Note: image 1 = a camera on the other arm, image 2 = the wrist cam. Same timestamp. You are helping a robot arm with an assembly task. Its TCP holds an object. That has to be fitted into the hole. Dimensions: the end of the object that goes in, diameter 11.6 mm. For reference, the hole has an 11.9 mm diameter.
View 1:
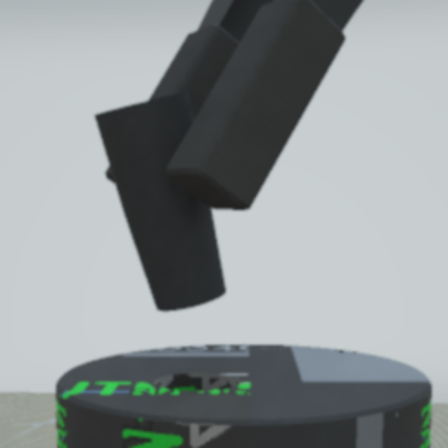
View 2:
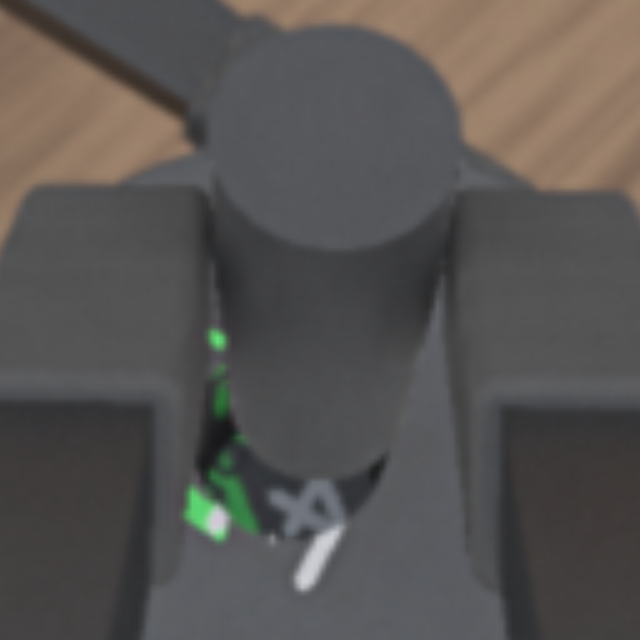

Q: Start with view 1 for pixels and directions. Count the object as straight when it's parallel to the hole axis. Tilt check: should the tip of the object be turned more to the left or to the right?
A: left
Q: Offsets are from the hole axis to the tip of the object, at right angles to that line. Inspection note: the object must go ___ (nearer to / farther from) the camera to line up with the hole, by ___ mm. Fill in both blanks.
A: Nearer to, 1.4 mm
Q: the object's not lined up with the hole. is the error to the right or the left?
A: to the left
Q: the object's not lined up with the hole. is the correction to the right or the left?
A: to the right
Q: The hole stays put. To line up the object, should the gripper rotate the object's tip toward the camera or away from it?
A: Rotate the tip 6° toward the camera.
